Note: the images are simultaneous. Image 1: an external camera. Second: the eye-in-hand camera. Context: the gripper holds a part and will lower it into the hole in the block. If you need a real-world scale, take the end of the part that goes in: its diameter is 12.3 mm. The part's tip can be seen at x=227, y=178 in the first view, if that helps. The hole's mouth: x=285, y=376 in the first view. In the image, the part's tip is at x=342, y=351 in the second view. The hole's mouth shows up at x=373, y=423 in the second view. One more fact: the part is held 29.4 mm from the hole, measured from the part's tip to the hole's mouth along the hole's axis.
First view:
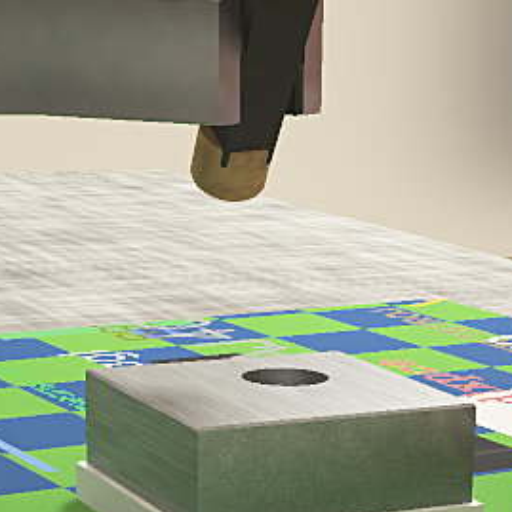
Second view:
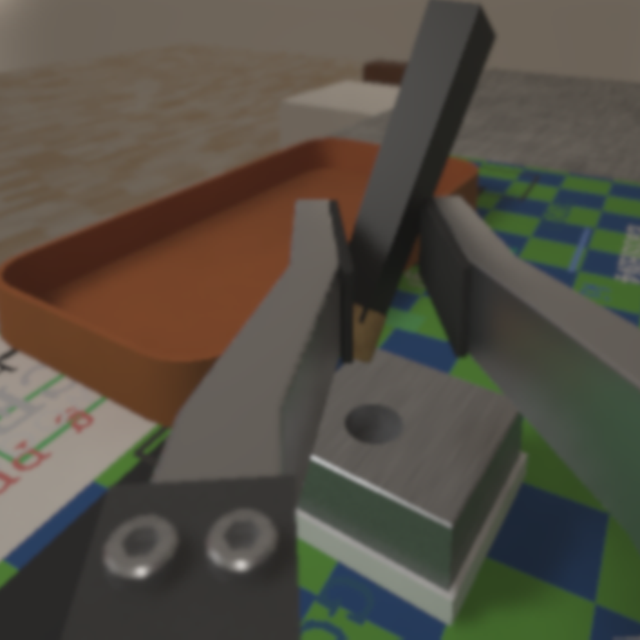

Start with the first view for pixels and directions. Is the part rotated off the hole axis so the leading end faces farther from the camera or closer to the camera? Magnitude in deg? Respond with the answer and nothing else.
farther, 32°
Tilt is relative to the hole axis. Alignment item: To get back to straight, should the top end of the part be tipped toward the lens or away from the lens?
The top end should be tipped 32° away from the lens.
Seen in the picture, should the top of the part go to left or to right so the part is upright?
left
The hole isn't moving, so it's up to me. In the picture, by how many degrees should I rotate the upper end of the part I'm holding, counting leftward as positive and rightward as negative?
10°
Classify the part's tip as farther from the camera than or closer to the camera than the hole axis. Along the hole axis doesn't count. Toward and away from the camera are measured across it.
farther
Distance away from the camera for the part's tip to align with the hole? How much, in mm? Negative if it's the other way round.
-15
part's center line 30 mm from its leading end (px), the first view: x=262, y=21
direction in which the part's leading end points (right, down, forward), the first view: [-0.22, 0.63, 0.74]
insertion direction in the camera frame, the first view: [-0.03, 0.95, 0.30]
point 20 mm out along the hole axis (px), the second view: x=375, y=347
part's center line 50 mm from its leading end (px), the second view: x=423, y=127
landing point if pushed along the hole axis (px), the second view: x=341, y=475
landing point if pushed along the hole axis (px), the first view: x=225, y=357
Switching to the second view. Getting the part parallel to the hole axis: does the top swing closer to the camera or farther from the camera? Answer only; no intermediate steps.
closer
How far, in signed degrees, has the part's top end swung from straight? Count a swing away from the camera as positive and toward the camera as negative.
+28°
